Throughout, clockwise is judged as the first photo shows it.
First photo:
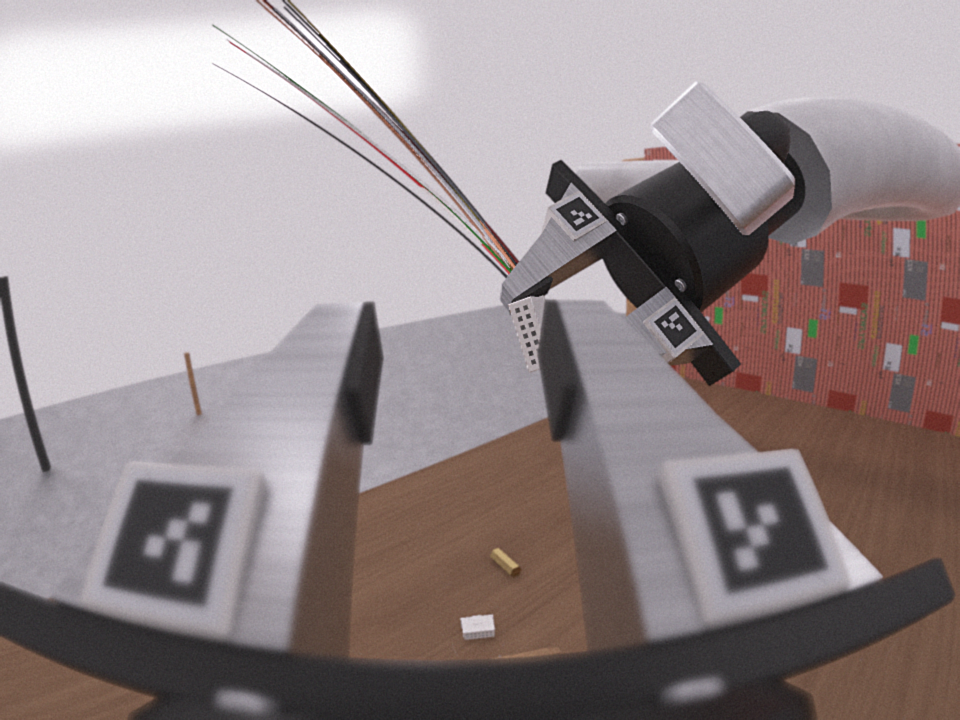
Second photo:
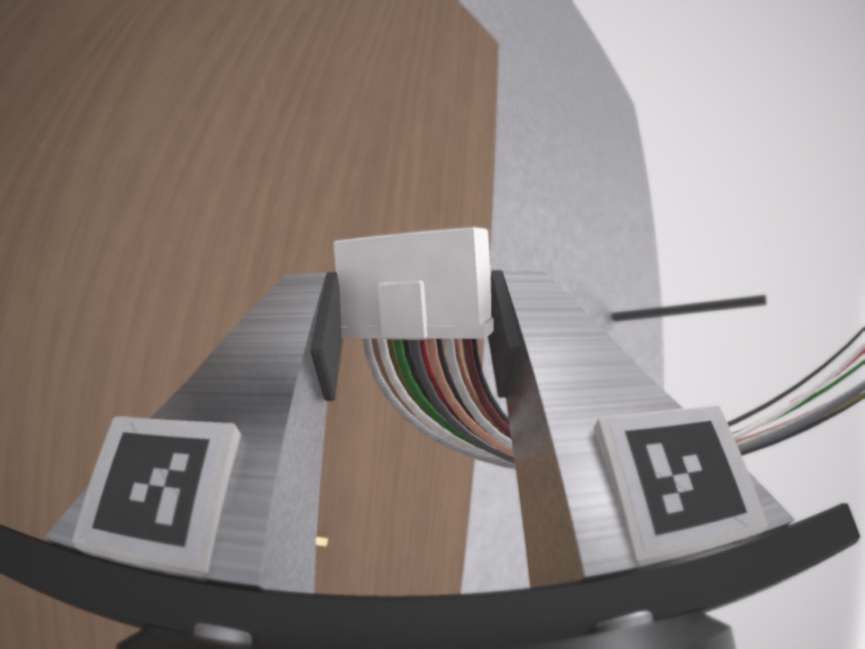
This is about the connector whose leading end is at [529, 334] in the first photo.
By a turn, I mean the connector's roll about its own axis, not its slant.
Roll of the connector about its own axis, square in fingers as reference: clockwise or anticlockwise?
Clockwise
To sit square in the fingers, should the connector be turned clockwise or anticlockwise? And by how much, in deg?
22.8° anticlockwise
